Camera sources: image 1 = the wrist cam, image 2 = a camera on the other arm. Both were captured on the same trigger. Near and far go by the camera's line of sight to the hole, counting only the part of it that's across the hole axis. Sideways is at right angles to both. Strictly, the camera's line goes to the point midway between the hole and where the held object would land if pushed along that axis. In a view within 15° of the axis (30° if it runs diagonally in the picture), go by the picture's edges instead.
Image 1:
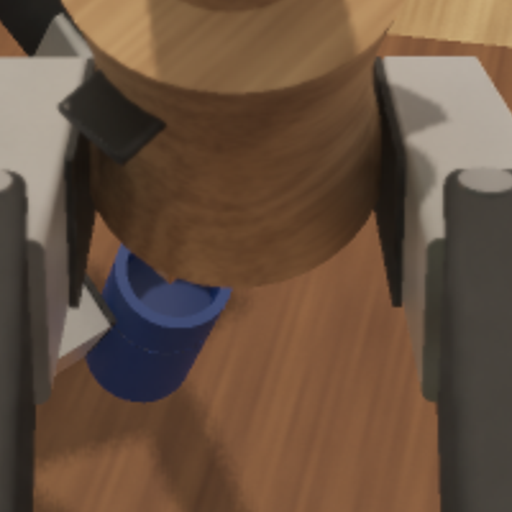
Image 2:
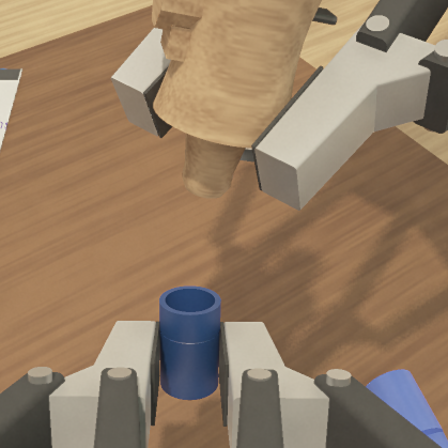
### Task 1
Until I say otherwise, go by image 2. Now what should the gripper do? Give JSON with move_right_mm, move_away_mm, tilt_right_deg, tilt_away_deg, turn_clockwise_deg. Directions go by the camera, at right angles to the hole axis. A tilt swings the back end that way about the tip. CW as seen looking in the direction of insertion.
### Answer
{"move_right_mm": -2.9, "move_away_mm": -6.3, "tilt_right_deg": -11, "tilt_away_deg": 7, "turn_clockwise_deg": 0}
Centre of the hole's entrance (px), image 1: (174, 271)
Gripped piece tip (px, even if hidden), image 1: (235, 225)
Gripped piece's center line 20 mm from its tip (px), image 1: (235, 132)
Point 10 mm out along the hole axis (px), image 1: (191, 233)
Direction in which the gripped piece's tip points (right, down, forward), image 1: [0.00, 0.59, 0.80]
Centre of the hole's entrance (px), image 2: (190, 299)
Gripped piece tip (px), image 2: (204, 188)
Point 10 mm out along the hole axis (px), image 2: (190, 261)
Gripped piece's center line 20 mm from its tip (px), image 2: (224, 105)
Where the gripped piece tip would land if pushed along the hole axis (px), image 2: (202, 288)
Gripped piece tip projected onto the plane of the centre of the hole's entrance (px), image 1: (185, 324)
